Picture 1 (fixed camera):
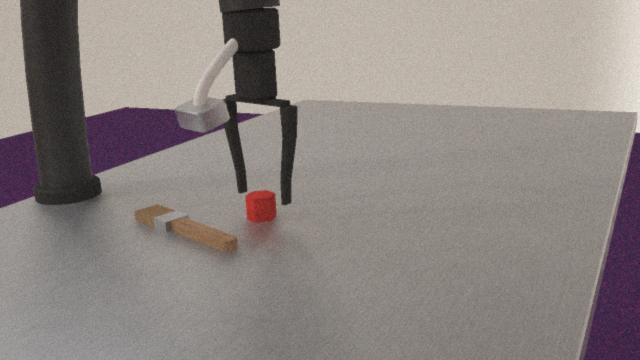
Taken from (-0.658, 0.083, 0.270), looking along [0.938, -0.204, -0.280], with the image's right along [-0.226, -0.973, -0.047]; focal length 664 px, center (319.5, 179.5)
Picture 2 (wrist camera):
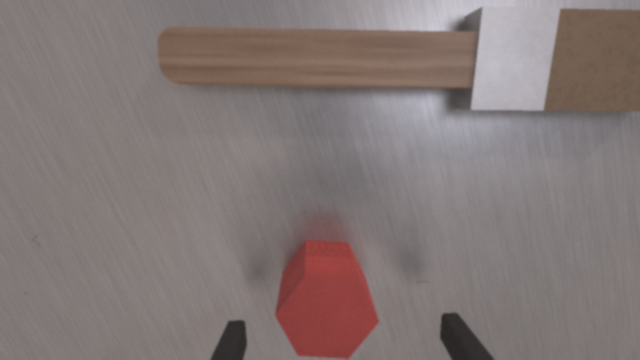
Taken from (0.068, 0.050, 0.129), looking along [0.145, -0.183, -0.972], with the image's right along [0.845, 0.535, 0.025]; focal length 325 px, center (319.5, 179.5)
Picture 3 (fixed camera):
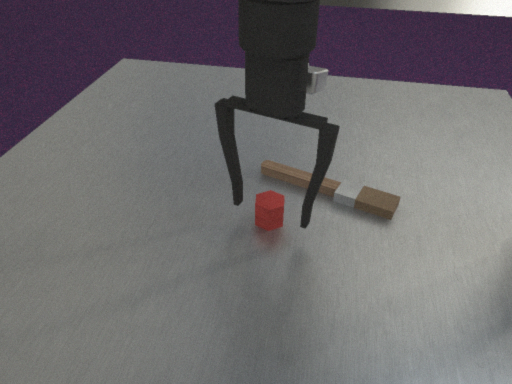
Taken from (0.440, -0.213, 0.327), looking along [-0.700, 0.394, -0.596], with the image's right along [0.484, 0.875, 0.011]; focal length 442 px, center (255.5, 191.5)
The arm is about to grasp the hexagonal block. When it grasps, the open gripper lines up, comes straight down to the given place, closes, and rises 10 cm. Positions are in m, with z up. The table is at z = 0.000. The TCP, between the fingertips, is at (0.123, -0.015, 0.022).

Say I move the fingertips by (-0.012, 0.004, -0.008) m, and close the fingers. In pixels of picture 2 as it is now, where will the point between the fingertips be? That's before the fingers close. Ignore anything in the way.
(322, 295)

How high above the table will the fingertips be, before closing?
0.013 m

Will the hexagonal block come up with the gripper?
Yes.
